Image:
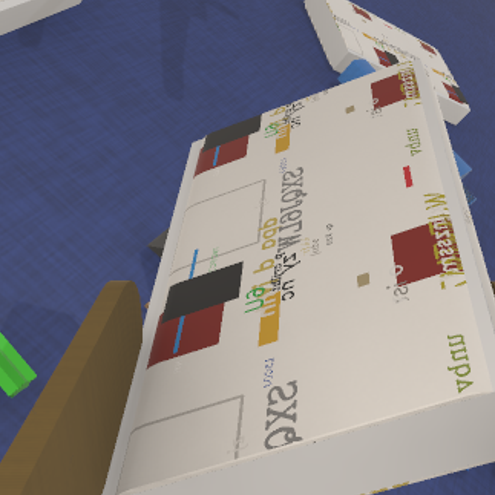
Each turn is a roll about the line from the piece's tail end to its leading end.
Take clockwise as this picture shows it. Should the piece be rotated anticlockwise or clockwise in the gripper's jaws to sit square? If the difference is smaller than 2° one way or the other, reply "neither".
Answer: clockwise
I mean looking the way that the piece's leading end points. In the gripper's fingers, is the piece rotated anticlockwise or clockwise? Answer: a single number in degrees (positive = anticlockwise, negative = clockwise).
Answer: 23
